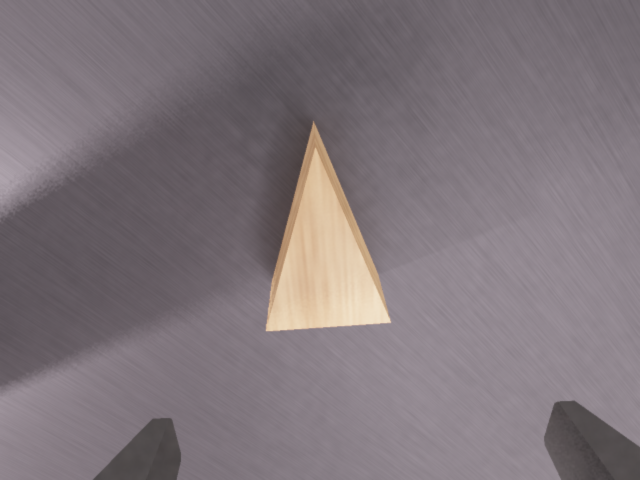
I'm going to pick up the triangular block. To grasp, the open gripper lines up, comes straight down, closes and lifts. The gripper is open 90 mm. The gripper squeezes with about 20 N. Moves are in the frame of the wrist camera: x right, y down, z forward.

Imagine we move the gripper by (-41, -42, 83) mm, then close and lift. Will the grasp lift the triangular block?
No

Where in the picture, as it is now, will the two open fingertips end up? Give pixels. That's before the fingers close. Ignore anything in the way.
(142, 251) and (354, 243)
